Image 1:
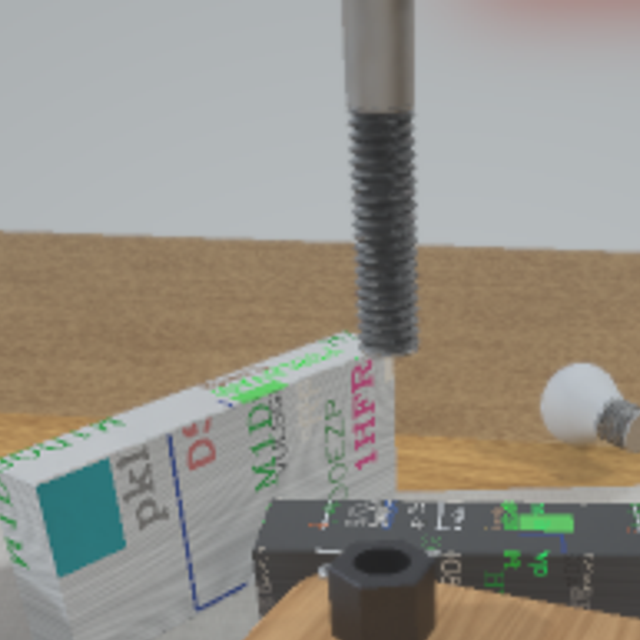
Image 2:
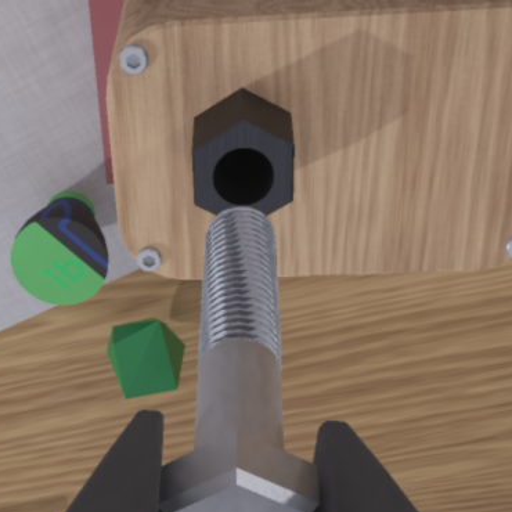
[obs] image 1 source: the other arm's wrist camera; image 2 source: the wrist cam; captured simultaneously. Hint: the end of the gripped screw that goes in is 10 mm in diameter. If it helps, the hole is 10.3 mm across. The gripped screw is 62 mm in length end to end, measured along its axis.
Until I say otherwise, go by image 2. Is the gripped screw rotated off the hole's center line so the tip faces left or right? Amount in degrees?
right, 1°
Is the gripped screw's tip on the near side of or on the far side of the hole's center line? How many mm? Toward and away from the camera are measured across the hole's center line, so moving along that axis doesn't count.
near side, 6.9 mm
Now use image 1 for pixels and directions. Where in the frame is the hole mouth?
(381, 561)
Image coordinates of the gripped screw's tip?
(388, 349)
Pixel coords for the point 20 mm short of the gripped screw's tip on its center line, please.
(384, 208)
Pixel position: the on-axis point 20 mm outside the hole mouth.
(378, 449)
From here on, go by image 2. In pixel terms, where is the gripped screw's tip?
(240, 237)
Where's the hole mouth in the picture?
(243, 177)
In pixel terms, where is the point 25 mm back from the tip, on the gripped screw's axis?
(239, 335)
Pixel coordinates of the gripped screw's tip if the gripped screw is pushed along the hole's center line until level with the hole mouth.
(239, 137)
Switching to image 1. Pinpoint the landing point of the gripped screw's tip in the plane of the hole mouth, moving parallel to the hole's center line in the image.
(393, 543)
